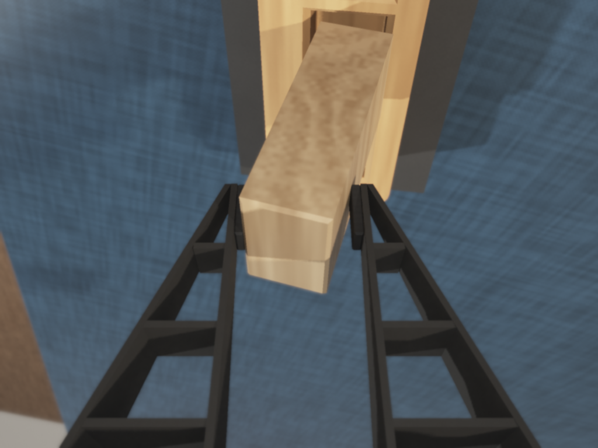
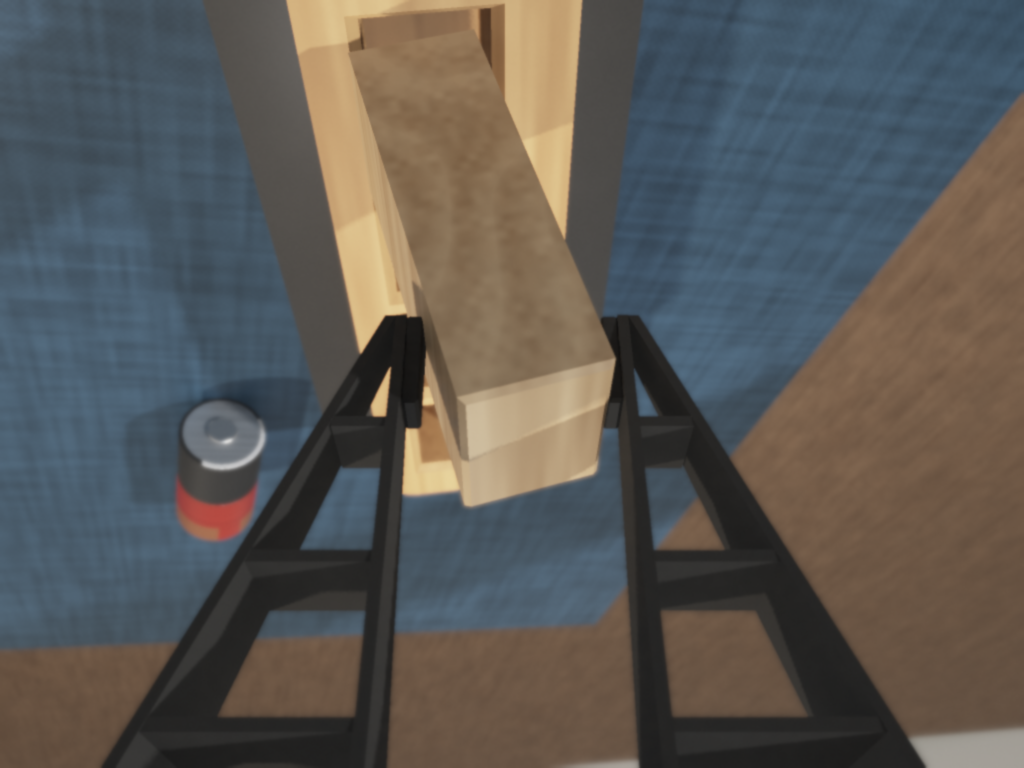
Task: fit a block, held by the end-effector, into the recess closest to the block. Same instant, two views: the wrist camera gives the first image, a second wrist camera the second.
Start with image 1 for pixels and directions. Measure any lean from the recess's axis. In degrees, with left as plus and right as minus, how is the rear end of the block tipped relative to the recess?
+9°

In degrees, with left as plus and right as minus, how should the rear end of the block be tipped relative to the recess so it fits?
-9°

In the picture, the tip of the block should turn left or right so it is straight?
left

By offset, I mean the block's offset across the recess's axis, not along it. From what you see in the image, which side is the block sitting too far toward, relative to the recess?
The right

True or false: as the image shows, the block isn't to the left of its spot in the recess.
True

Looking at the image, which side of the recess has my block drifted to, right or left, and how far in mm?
Right, 2.7 mm
